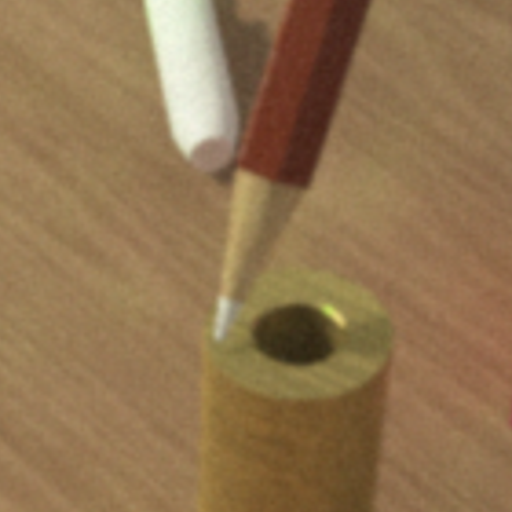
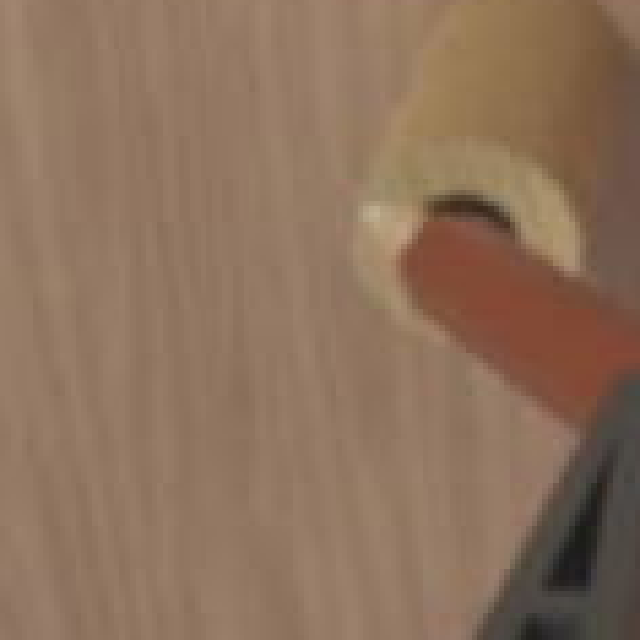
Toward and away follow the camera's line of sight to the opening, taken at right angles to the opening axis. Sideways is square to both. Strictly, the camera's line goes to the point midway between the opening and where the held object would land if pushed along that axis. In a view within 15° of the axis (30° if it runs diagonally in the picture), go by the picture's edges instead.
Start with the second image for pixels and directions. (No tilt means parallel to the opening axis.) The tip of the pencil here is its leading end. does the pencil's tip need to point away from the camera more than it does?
no
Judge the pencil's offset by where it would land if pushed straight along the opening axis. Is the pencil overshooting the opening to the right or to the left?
left
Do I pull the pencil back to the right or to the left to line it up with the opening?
right
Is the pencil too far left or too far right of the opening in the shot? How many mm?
Left, 10 mm
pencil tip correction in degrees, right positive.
24
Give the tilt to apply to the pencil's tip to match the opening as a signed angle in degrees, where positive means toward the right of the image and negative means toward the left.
+24°
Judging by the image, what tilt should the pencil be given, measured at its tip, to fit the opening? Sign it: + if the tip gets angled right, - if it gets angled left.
24°
